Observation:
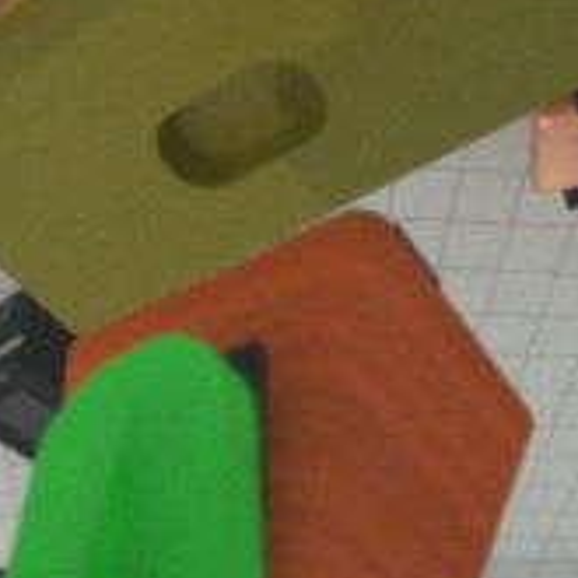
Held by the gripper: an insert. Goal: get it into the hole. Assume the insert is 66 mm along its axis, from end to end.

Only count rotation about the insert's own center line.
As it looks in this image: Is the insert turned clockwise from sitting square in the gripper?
no

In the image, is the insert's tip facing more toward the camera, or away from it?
away

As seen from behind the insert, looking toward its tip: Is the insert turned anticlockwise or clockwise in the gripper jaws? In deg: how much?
3 degrees anticlockwise

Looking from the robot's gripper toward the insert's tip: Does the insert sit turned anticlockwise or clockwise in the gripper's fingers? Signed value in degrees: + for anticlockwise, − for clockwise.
3

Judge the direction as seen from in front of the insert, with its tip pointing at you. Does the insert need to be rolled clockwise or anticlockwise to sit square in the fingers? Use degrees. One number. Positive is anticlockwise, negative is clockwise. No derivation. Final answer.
3
